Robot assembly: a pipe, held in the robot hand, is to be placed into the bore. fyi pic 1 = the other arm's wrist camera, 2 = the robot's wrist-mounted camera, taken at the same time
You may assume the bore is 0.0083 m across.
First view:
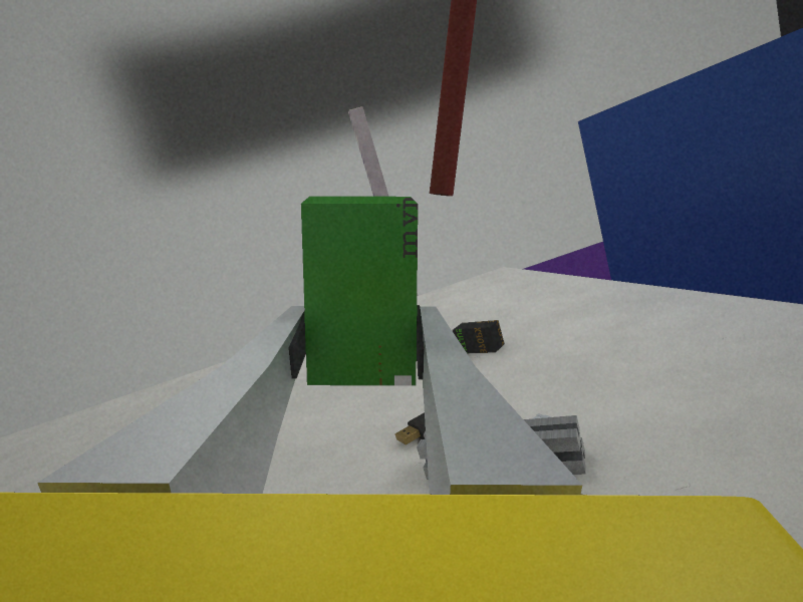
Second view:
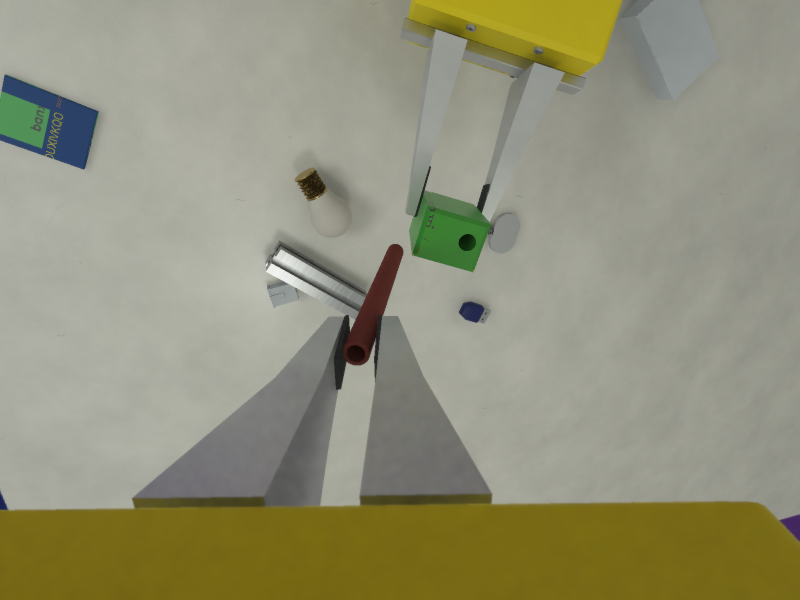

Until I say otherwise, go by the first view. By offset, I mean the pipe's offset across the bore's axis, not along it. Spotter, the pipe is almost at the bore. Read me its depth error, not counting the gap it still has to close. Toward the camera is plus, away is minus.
-13 mm

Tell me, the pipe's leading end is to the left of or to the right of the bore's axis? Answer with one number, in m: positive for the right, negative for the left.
0.031

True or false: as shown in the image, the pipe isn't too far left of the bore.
True

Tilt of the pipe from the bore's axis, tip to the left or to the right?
left

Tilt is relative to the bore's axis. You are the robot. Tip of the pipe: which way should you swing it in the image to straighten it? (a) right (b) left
a

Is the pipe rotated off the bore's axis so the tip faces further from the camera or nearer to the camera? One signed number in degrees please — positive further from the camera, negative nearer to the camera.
-1.9

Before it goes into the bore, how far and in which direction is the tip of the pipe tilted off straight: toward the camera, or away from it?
1.9° toward the camera

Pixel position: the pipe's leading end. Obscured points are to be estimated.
(441, 194)

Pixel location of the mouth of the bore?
(337, 197)

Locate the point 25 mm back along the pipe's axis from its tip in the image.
(450, 112)

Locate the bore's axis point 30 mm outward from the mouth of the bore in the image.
(334, 86)

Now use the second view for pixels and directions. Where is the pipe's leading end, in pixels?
(395, 251)

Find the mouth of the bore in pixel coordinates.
(467, 242)

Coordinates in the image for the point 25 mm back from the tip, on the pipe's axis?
(388, 268)

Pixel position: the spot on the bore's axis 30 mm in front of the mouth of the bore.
(478, 261)

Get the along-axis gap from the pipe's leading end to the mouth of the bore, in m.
0.001

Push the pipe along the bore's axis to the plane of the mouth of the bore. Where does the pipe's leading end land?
(395, 251)

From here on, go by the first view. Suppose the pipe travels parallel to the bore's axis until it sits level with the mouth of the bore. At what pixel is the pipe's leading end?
(441, 198)
